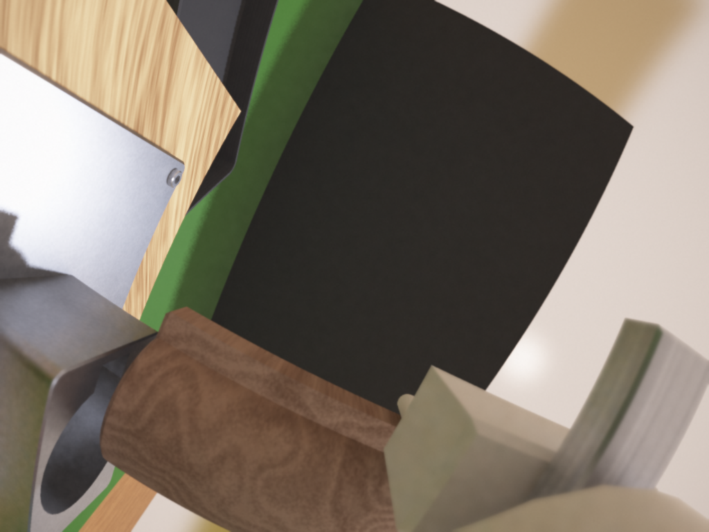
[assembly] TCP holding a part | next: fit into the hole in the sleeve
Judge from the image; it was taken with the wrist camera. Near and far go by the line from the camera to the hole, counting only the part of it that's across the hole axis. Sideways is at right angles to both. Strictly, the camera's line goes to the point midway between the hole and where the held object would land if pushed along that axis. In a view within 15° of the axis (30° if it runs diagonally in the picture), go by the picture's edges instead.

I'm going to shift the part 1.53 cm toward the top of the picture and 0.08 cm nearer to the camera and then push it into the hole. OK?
Not yet. That move goes the wrong way. Move the part 1.53 cm toward the bottom of the picture and 0.08 cm nearer to the camera. Then slide it straight in.

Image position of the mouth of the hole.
(89, 448)

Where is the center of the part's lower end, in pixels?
(139, 394)

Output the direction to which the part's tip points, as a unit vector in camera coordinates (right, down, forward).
[-0.89, -0.46, -0.03]

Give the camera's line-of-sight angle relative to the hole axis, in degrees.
72°

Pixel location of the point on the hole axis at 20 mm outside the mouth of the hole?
(176, 503)

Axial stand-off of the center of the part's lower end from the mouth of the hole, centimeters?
0.31 cm

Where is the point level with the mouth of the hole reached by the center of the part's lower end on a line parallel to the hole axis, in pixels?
(127, 386)
